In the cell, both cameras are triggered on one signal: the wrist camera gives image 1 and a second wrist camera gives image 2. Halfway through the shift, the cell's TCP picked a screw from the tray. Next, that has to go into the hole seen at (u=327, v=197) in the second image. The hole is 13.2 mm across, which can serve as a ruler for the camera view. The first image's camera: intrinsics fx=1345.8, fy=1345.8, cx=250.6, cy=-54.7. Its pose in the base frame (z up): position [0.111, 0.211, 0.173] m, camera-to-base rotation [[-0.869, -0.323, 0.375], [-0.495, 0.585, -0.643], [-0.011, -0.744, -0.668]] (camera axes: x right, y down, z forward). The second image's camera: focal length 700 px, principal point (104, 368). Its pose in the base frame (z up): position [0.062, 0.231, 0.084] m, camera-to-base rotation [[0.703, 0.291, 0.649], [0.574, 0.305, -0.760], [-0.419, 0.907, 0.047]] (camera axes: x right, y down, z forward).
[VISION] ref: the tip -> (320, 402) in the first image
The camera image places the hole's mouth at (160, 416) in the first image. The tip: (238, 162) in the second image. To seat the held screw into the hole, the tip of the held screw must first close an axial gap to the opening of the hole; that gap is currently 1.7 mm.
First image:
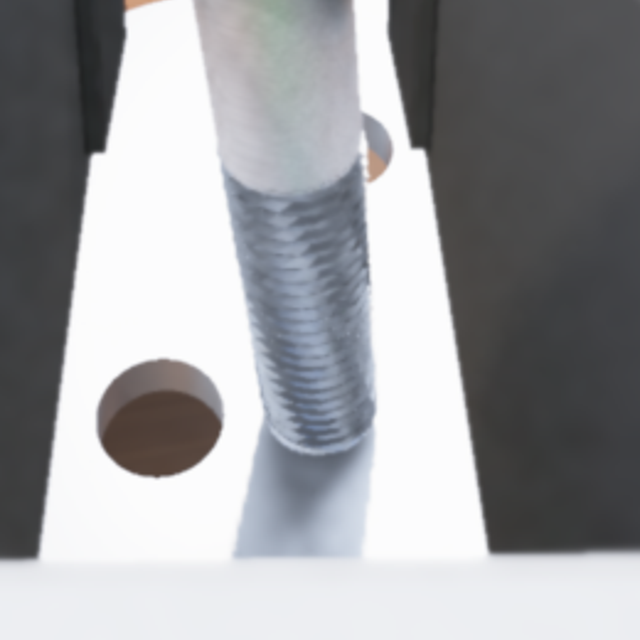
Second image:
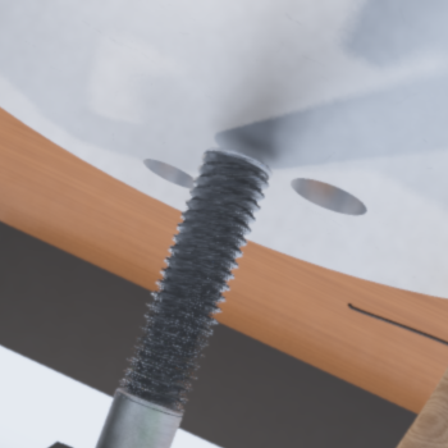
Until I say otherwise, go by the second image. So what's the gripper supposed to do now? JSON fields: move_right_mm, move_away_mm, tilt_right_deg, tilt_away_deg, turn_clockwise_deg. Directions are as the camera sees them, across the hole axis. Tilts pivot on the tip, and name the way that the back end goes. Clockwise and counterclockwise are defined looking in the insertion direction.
{"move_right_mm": 15.4, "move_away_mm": 4.4, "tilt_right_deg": -5, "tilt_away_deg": -1, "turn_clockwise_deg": 0}
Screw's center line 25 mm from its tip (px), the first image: (303, 254)
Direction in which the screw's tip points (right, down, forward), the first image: [0.09, 0.74, 0.67]
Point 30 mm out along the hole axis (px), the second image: (249, 363)
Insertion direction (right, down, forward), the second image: [0.42, -0.91, -0.05]
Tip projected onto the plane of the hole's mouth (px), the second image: (243, 152)
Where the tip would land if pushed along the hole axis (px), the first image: (320, 410)
